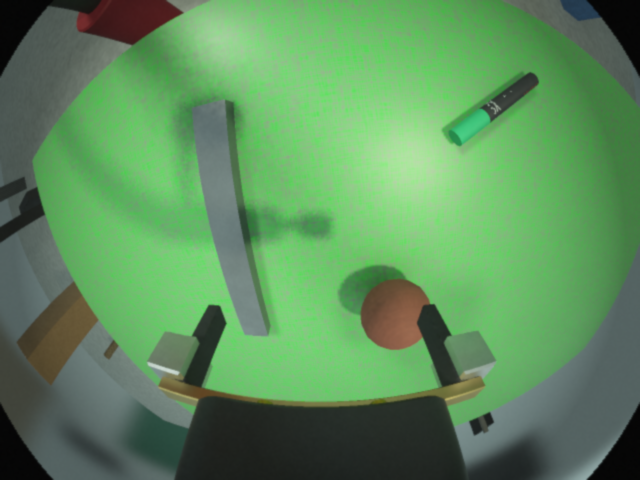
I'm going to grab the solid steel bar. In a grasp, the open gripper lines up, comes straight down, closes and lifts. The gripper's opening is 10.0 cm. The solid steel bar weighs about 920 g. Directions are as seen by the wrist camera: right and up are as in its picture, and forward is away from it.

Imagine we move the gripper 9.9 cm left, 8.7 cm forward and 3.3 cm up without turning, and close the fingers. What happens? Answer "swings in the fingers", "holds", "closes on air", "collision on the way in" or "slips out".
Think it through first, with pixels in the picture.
Open fingertips: (172, 244) and (264, 245)
Their height above the table: 1.0 cm
Way in: clear.
The fingers overlap it by 0.7 cm from their tips.
Width at the pads: 2.9 cm
Once gripped, the pads press on it head-on.
Weight: about 920 g
Center of mass: (232, 240), 0.4 cm horizontally from the middle of where it's gripped
The pads can hold that.
Answer: holds

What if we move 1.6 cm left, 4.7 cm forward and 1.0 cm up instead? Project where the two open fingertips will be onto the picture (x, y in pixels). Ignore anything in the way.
(229, 278) and (370, 280)

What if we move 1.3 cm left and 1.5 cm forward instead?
(215, 304) and (387, 306)

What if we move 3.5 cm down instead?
(232, 370) and (410, 370)

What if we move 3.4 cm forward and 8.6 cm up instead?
(246, 167) and (396, 166)

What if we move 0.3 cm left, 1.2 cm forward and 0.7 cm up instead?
(227, 295) and (406, 295)

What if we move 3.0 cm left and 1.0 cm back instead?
(167, 312) and (365, 324)

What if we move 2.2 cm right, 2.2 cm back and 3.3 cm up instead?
(248, 253) and (484, 251)

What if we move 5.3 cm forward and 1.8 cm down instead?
(254, 315) and (387, 314)
